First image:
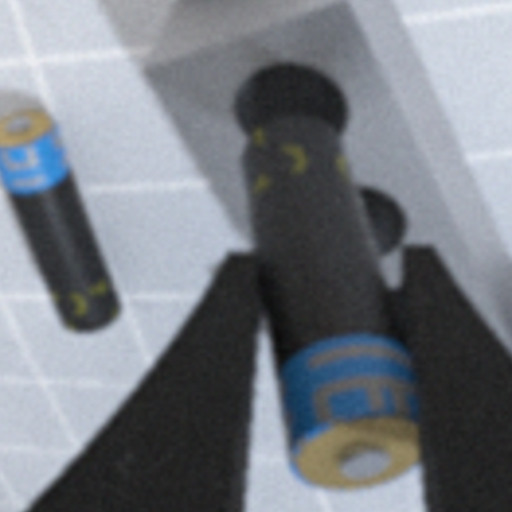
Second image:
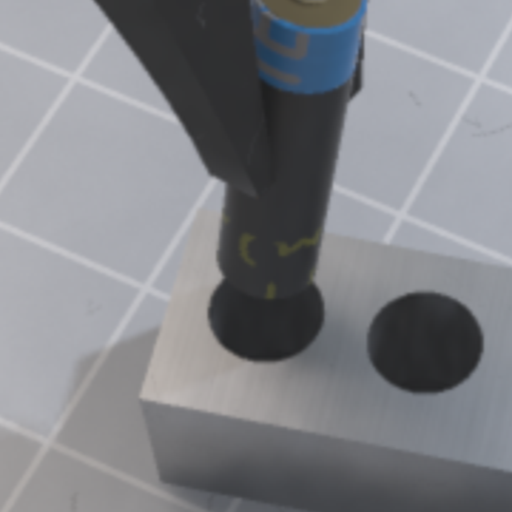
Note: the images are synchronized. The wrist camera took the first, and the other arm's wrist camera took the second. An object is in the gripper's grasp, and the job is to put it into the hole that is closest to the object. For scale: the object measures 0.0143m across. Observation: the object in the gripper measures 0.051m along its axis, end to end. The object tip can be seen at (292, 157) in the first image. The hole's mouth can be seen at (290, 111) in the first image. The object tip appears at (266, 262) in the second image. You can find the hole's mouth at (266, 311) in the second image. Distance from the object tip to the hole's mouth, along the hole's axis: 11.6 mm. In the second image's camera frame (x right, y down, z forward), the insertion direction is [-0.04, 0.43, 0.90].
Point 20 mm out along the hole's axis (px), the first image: (273, 195)
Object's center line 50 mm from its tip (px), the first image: (363, 456)
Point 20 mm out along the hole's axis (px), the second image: (258, 239)
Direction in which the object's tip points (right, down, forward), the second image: [-0.19, 0.58, 0.79]
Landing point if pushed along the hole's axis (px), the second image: (271, 303)
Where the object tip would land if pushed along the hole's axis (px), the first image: (301, 110)
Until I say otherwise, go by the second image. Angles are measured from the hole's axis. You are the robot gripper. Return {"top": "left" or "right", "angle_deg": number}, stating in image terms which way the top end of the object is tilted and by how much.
{"top": "right", "angle_deg": 10}
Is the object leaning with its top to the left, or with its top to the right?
Top to the right
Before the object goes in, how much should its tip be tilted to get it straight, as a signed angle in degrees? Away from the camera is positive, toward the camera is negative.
+10°
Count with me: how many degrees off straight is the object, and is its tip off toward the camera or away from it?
10 degrees, toward the camera.
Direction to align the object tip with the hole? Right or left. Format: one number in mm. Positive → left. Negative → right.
0.8
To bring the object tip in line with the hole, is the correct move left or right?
Left
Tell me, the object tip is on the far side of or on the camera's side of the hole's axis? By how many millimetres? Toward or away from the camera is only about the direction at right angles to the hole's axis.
Far side, 1.3 mm
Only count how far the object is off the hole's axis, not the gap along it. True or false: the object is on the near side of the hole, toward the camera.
False
